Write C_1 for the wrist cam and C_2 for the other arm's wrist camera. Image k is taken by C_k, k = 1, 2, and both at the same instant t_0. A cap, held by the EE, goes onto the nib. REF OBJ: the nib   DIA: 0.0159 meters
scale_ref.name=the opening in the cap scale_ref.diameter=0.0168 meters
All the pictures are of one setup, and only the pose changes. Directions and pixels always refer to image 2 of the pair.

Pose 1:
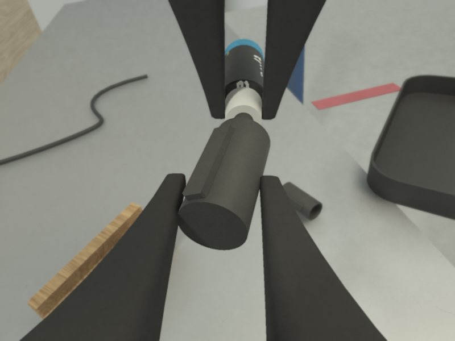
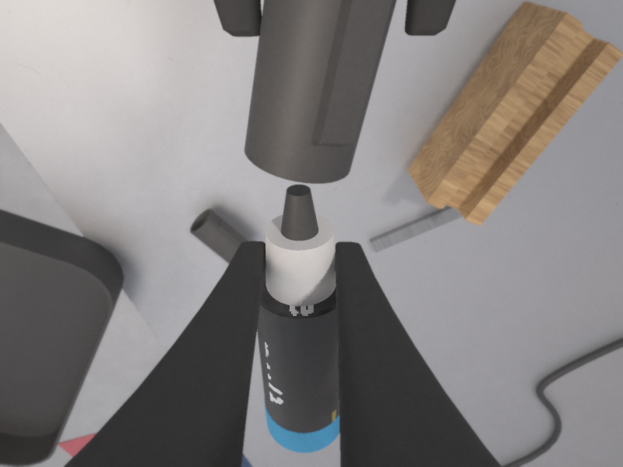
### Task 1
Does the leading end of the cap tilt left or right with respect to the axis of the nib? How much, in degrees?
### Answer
Left, 12.2°
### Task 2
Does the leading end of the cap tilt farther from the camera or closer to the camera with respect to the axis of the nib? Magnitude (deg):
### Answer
Closer, 1.9°
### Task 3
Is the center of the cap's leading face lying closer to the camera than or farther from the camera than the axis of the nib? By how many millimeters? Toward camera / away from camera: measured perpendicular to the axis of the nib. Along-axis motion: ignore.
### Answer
Closer, 2 mm
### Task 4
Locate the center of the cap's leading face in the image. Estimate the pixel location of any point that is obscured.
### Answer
x=297, y=159
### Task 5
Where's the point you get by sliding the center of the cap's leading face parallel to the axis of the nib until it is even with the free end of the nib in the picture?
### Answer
x=298, y=196
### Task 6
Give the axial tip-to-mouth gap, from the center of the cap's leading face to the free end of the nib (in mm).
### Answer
8 mm

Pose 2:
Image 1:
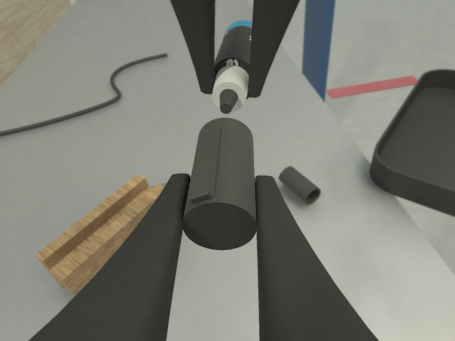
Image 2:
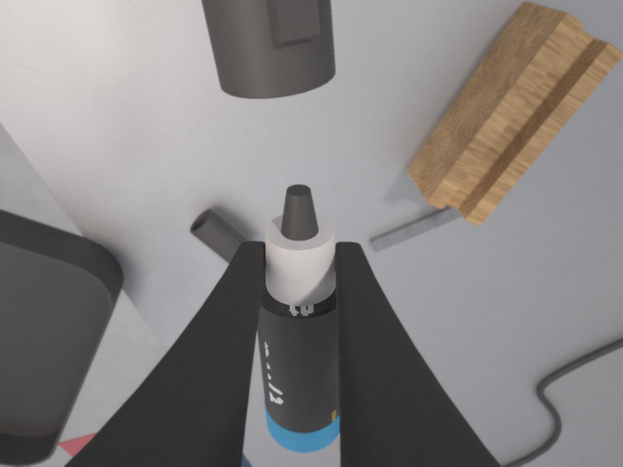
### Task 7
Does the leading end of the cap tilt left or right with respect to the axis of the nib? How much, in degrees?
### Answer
Right, 5.4°
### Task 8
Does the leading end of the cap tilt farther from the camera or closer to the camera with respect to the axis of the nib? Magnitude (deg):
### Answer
Farther, 0.8°
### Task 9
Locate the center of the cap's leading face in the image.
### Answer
x=278, y=79
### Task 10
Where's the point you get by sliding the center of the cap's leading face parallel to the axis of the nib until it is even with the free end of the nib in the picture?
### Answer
x=283, y=190
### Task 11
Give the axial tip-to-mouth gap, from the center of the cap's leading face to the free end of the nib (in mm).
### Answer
21 mm

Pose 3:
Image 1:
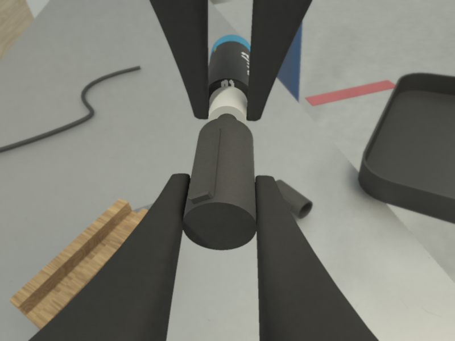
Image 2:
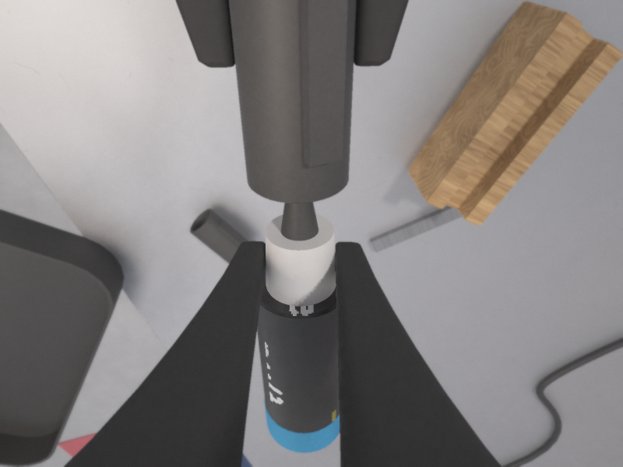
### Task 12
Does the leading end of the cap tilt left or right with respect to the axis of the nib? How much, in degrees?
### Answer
0.0°
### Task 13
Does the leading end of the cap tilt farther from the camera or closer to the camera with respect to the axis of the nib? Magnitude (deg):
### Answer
0.0°
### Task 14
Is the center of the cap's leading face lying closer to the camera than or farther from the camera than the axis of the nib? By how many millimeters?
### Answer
0 mm
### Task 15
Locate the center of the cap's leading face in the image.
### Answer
x=298, y=178
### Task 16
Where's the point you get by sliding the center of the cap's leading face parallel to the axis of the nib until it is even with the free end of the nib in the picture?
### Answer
x=298, y=190
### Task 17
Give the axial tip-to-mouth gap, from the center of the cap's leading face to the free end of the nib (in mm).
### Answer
3 mm

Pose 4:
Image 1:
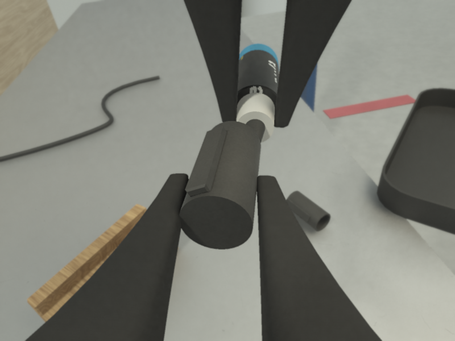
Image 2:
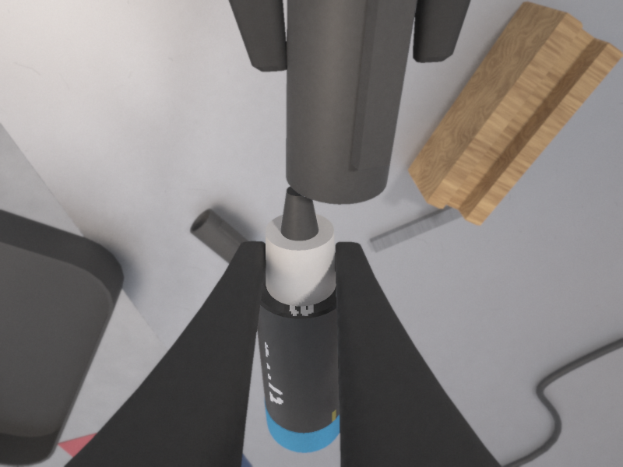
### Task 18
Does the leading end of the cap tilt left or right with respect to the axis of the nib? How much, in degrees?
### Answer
Left, 2.9°
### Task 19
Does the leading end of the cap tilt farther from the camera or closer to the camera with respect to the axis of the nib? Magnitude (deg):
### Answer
Farther, 2.2°
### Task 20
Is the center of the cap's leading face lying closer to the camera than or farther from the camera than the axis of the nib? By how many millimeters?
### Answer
0 mm
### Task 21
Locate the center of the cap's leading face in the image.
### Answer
x=336, y=177
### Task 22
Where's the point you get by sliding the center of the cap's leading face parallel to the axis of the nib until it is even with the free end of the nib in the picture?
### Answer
x=335, y=189
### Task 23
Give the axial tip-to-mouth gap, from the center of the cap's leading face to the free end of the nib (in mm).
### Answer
3 mm
